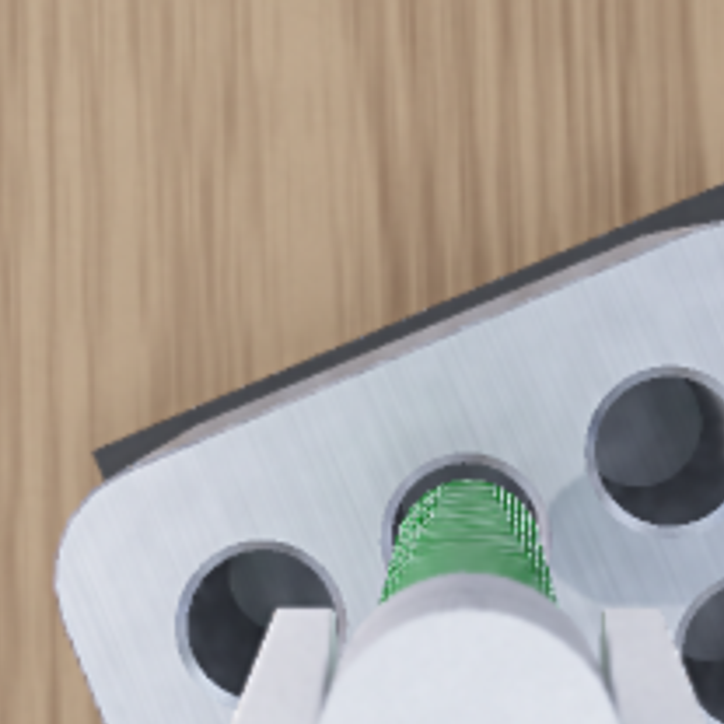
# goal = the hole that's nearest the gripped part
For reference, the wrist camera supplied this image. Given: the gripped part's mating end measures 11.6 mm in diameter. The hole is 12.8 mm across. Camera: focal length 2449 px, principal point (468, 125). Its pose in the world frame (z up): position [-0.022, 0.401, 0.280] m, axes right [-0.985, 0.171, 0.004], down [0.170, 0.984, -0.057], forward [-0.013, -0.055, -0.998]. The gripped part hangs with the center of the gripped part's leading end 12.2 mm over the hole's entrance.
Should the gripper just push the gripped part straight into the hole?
Yes. It's lined up and straight, so push it straight in.
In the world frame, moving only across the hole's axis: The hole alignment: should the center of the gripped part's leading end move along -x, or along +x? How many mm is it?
+x, 0.2 mm
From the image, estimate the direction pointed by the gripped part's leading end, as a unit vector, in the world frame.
[0.00, 0.01, -1.00]
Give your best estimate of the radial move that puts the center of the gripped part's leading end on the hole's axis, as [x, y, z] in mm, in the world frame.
[0.2, 0.3, 0.0]
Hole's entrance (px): (466, 539)
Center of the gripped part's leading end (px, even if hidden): (468, 551)
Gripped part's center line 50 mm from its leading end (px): (468, 645)
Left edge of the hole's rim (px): (390, 539)
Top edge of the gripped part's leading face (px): (468, 486)
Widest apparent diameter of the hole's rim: 152 px
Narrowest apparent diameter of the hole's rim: 149 px
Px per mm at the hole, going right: 11.8
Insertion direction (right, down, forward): [0.00, 0.06, 1.00]
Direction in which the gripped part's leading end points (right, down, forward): [0.00, 0.06, 1.00]
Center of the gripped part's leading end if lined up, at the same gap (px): (466, 556)
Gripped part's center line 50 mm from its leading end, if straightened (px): (471, 650)
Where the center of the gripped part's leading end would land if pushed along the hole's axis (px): (468, 535)
